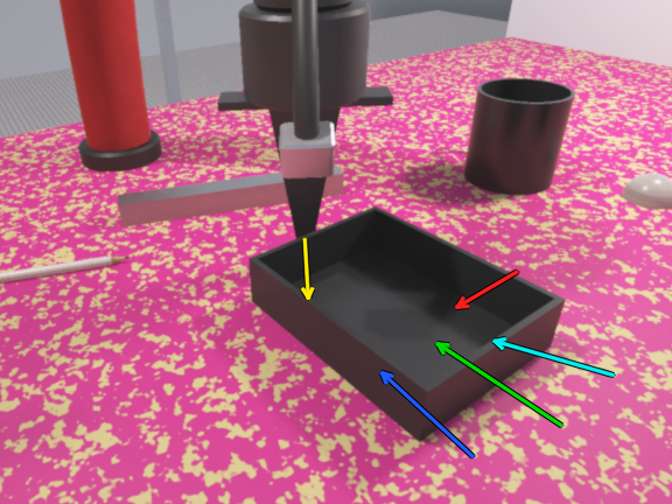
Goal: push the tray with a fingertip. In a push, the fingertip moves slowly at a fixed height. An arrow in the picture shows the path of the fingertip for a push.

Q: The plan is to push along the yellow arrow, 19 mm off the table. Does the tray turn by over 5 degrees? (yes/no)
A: yes
